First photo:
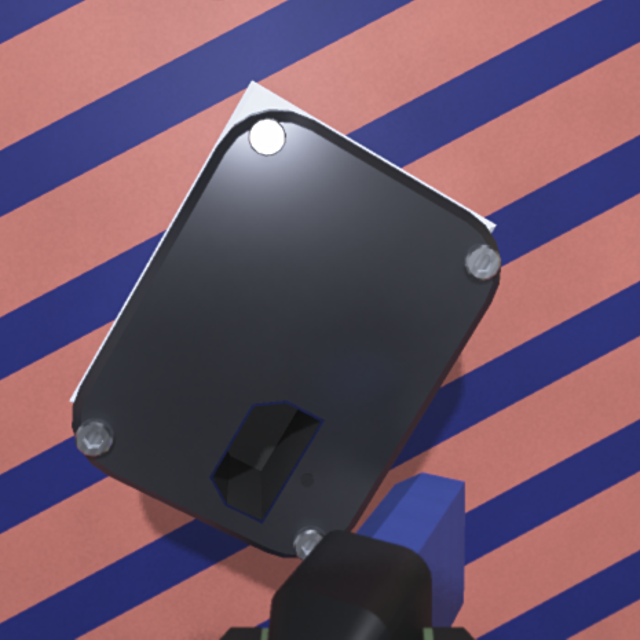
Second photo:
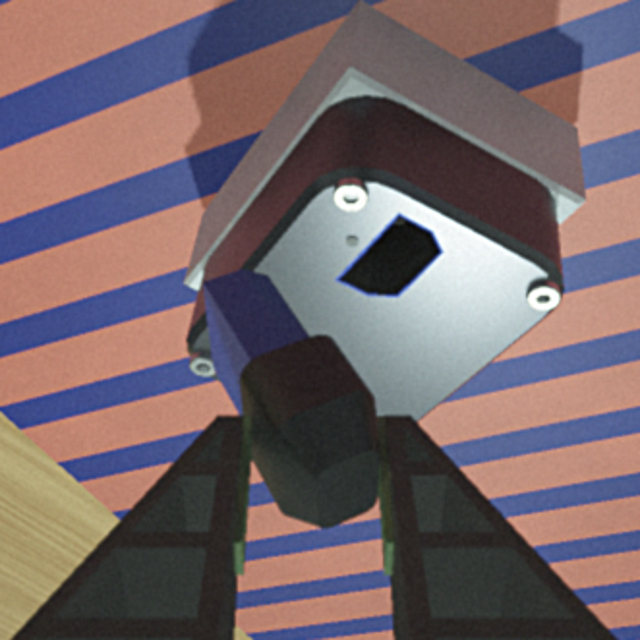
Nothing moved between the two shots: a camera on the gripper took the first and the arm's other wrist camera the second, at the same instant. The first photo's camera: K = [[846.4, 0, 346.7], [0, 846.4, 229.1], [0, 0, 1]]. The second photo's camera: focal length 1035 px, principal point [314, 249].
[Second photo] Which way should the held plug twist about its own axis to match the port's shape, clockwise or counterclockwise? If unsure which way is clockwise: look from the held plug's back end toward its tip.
clockwise
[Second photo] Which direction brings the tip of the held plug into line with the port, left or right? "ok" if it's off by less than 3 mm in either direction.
right
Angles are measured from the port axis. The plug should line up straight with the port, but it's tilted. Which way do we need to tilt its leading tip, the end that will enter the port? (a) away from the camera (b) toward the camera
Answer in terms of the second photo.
b
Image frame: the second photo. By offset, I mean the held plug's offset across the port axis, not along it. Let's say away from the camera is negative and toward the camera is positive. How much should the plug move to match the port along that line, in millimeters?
-2.0 mm
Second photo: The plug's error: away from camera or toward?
Toward the camera.
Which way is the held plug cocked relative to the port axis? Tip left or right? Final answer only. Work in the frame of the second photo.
left
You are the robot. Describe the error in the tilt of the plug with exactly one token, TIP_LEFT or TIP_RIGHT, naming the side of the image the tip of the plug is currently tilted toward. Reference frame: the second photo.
TIP_LEFT
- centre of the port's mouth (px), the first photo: [262, 456]
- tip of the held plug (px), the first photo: [430, 533]
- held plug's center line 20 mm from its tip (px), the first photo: [367, 627]
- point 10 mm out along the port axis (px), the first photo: [262, 486]
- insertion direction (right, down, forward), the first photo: [-0.11, -0.16, 0.98]
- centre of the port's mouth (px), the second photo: [393, 261]
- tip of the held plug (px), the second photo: [238, 315]
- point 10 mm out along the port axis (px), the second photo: [390, 307]
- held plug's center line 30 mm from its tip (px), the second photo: [330, 461]
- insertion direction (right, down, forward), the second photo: [0.11, -0.70, 0.71]
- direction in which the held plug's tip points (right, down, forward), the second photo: [-0.44, -0.57, 0.69]
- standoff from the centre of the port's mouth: 17.7 mm
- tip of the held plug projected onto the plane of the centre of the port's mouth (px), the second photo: [256, 233]
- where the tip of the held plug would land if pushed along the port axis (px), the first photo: [406, 475]
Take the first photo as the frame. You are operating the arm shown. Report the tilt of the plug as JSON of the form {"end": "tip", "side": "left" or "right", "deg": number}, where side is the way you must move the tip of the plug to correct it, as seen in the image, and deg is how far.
{"end": "tip", "side": "left", "deg": 32}
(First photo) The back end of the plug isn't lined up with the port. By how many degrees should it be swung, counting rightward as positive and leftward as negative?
+32°
